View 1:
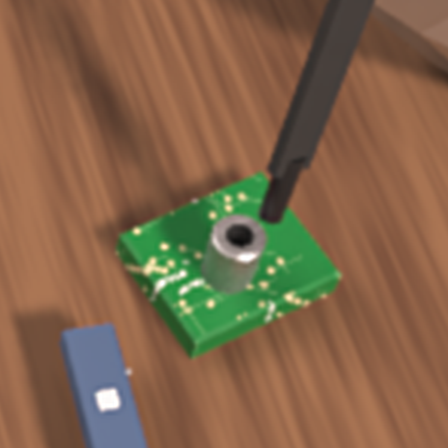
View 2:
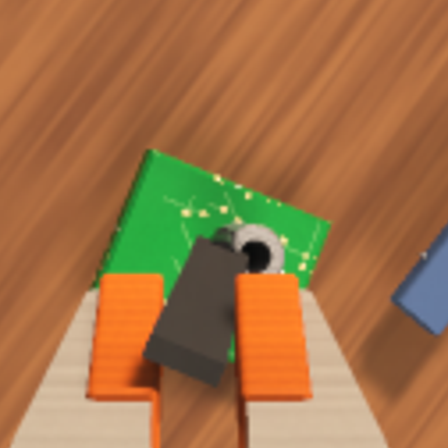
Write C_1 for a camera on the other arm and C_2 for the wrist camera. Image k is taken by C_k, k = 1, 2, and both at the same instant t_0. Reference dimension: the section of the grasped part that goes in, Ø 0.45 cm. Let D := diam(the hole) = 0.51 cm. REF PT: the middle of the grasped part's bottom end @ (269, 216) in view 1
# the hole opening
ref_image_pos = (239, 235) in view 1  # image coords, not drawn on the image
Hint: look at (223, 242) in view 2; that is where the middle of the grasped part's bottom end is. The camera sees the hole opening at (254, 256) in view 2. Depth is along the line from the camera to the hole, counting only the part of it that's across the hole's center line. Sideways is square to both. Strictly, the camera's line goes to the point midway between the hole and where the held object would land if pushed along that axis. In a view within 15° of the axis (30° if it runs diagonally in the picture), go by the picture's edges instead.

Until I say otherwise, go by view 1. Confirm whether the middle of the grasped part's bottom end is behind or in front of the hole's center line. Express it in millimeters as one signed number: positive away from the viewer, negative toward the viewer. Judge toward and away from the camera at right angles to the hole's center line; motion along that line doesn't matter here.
4.2
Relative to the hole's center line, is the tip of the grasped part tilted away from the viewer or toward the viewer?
Toward
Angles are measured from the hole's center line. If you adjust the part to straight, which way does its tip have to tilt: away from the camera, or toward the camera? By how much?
Away from the camera, 16 degrees
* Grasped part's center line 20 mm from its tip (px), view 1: (306, 119)
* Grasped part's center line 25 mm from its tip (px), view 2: (214, 269)
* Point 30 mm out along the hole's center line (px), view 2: (311, 271)
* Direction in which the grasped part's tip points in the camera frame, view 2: [0.06, -0.06, 1.00]
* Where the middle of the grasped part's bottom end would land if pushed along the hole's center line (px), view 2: (220, 242)
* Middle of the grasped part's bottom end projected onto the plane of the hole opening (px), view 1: (267, 223)
